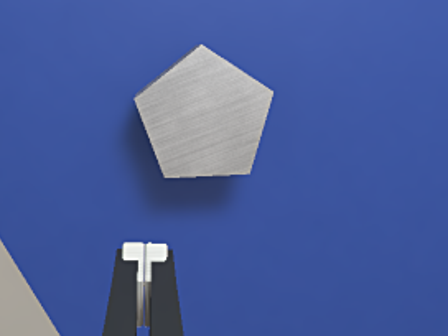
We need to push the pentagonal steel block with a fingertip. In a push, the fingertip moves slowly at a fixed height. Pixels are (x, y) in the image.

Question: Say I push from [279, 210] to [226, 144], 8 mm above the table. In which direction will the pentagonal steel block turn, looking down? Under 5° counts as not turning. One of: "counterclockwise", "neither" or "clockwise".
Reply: neither
